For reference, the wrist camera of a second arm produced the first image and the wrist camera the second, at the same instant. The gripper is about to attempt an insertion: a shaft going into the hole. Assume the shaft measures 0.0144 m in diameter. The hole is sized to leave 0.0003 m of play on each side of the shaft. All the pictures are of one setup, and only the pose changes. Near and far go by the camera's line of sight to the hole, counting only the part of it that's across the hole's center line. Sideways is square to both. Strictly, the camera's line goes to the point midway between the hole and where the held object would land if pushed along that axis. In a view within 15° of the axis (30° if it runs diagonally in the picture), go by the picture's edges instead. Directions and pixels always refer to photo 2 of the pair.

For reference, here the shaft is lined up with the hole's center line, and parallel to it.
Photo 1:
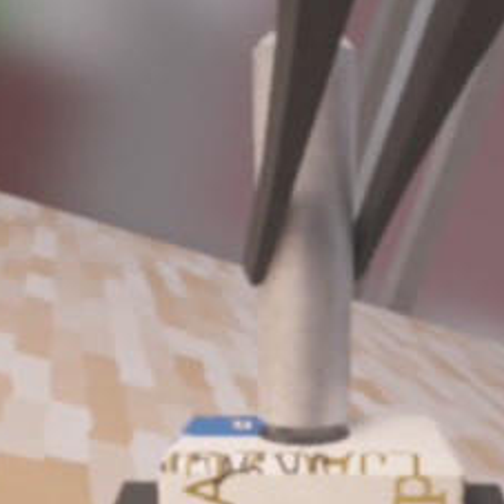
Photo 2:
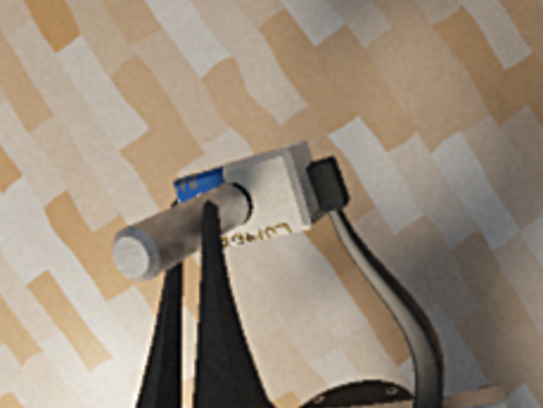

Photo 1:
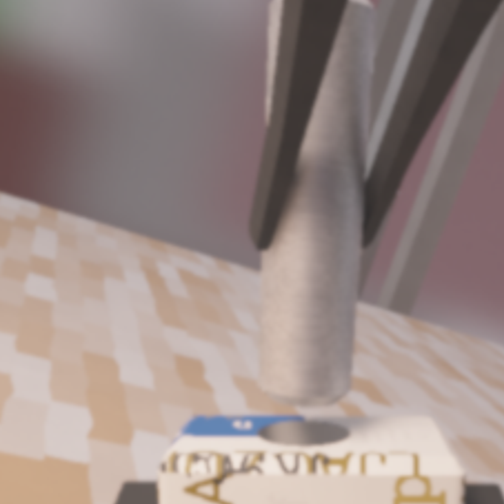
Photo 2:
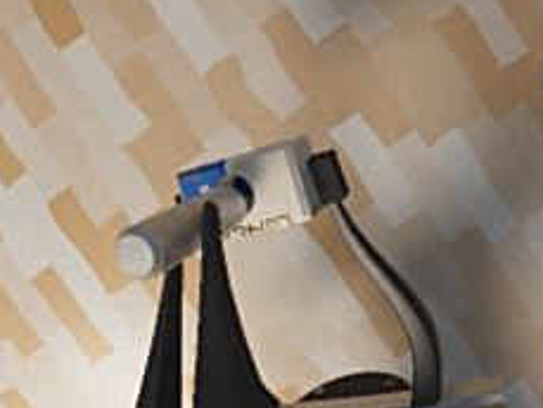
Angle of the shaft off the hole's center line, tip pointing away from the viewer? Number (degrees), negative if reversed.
2
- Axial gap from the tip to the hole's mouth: 6.1 mm
